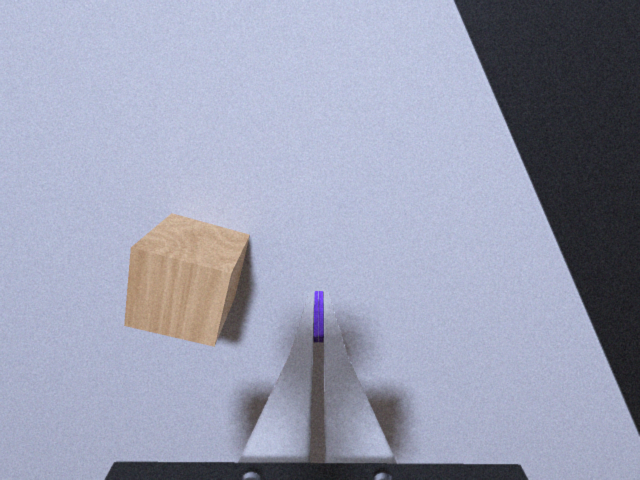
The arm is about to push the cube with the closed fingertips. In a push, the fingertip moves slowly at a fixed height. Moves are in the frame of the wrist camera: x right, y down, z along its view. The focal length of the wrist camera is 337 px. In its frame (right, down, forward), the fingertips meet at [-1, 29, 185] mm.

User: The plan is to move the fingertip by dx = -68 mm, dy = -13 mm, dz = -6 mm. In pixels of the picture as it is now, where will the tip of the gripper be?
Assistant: [191, 271]

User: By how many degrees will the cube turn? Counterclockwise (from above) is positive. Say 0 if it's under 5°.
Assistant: 22

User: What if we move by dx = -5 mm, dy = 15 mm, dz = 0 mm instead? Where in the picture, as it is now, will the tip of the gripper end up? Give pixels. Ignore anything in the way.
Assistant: [309, 321]

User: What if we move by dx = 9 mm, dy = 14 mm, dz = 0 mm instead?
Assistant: [335, 320]
